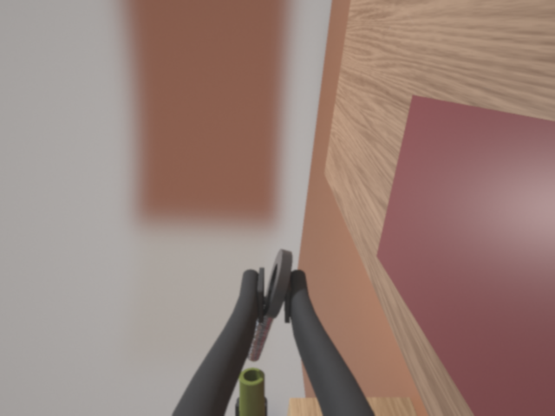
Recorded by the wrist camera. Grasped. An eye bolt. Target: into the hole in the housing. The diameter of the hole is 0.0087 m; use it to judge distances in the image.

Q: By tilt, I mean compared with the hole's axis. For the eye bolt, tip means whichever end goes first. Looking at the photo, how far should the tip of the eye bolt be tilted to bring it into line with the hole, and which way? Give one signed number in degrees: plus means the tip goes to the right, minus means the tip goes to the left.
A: 15°
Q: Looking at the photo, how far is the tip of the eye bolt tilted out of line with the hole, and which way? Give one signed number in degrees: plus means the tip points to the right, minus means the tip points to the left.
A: -15°
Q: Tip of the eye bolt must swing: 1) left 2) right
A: 2
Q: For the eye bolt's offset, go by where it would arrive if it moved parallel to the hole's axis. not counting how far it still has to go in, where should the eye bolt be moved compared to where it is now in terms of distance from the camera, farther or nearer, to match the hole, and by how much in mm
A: nearer, 3.1 mm
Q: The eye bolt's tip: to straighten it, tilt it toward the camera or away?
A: Toward, by 14°.
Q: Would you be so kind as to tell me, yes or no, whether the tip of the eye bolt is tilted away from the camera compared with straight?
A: Yes
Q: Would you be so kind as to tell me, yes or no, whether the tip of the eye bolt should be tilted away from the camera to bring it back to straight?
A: No
